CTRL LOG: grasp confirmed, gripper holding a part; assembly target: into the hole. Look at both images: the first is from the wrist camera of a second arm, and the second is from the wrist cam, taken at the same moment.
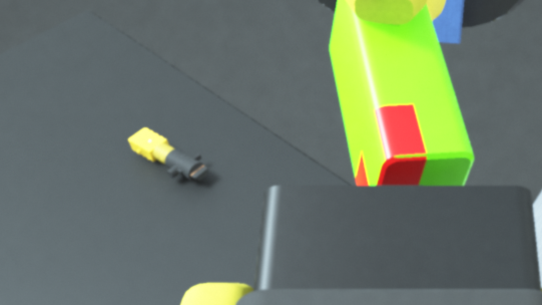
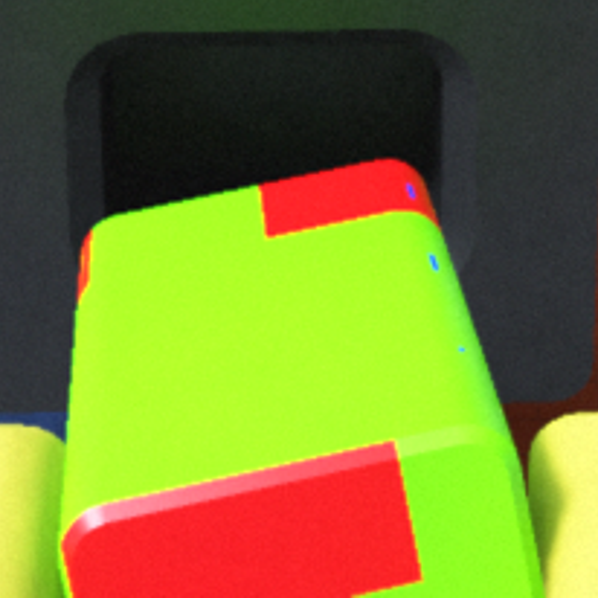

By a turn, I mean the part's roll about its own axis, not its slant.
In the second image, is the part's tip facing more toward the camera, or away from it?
away
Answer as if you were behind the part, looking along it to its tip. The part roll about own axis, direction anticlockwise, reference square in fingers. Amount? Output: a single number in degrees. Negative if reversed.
11
